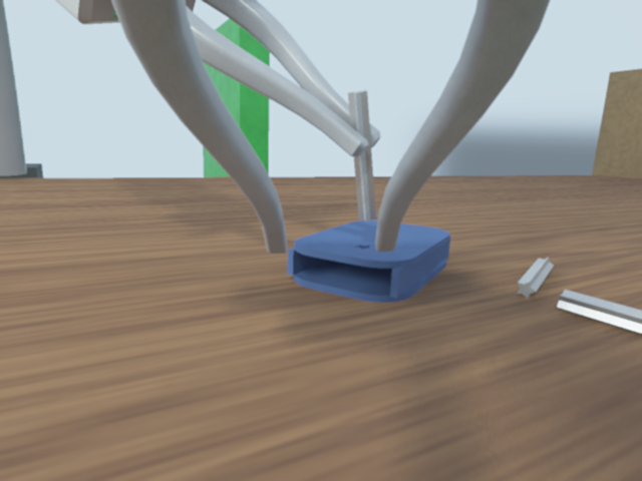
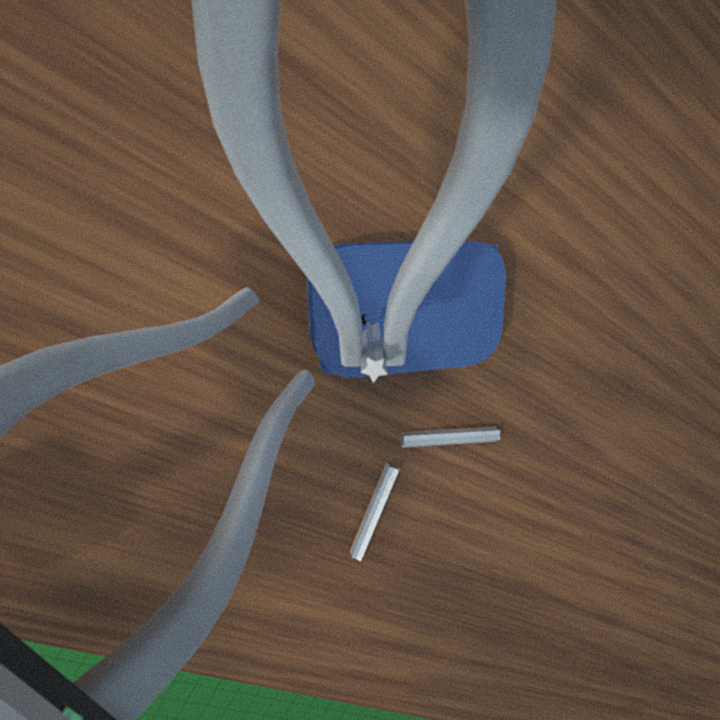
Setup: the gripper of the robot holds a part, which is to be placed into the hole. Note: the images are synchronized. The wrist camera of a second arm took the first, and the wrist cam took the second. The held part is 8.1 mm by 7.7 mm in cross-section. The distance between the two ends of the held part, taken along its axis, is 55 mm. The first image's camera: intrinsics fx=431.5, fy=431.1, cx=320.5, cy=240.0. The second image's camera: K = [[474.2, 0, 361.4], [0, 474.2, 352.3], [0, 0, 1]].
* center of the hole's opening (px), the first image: (363, 246)
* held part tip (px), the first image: (368, 218)
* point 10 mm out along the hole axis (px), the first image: (364, 225)
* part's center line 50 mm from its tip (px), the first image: (359, 104)
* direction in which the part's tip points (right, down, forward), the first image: [0.12, 0.90, 0.43]
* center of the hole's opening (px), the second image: (360, 321)
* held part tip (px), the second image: (371, 330)
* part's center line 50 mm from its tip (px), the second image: (374, 364)
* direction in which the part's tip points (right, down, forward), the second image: [0.01, -0.26, 0.97]
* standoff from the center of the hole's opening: 13.2 mm
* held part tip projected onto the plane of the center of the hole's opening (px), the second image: (363, 323)
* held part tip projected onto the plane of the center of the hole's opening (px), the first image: (366, 246)
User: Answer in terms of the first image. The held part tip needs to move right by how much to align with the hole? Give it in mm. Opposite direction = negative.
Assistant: -1.3
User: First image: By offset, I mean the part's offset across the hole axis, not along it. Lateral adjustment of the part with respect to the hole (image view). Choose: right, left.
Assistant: Left
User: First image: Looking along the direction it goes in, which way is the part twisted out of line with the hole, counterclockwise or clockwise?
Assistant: It's twisted 5° clockwise out of line.
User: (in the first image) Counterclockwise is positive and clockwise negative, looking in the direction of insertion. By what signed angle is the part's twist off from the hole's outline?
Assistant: -5°
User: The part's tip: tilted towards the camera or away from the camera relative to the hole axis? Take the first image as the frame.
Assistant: away
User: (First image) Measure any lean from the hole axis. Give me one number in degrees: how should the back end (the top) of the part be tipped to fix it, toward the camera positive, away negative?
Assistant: -14°
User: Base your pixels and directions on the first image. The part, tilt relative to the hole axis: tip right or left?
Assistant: right
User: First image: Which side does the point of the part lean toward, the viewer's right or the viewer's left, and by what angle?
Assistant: The viewer's right, 7°
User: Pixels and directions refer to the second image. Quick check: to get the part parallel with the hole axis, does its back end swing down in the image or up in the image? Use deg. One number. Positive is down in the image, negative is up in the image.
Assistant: +1
